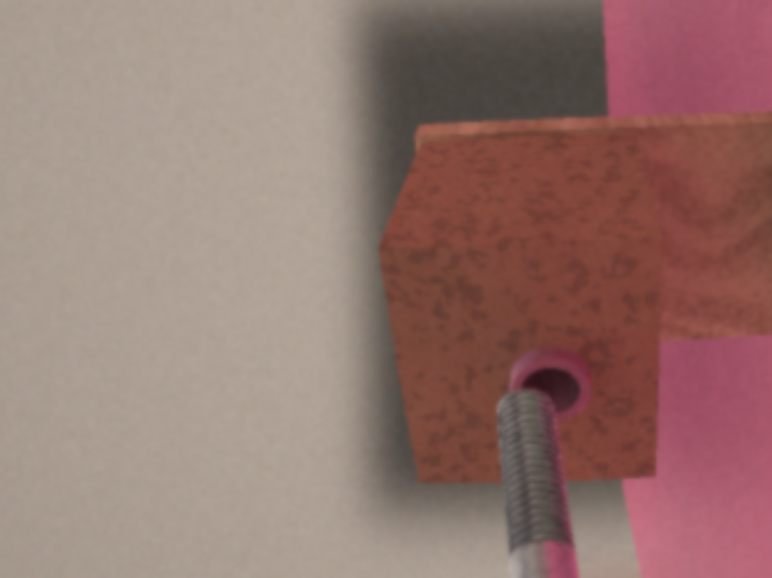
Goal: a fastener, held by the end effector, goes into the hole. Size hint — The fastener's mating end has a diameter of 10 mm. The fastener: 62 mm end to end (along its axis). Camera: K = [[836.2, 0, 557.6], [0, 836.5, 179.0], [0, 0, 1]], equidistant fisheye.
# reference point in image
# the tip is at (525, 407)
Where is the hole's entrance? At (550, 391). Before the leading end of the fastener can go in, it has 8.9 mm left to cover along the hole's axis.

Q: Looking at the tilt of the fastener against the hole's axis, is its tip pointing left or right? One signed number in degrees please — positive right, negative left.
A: -6

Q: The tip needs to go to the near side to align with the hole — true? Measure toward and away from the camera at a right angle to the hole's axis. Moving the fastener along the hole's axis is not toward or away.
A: no

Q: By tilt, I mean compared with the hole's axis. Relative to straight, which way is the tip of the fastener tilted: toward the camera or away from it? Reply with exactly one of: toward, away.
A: toward

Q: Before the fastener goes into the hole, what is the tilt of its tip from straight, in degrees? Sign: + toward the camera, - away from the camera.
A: +7°

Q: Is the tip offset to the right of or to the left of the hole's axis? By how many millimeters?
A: left, 4.3 mm
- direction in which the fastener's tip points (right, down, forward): [-0.11, -0.51, 0.86]
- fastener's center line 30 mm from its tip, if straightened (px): (518, 537)
